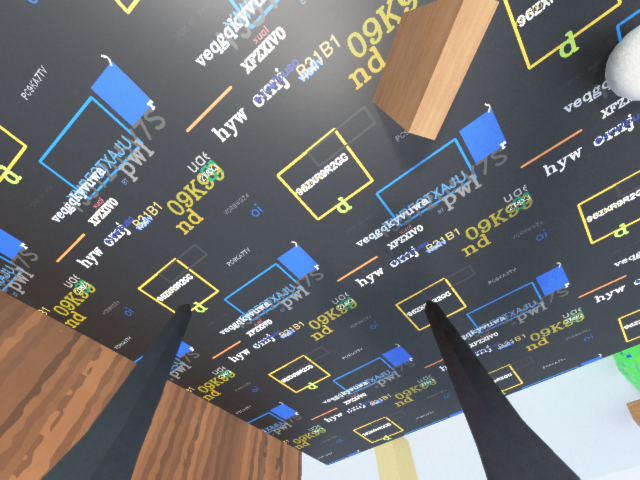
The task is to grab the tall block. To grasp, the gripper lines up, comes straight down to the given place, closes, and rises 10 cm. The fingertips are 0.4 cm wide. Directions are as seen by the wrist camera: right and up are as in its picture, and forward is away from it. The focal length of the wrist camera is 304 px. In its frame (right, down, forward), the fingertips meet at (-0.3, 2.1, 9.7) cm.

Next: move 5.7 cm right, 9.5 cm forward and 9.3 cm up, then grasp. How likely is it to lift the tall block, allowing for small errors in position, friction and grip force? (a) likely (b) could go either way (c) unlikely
b
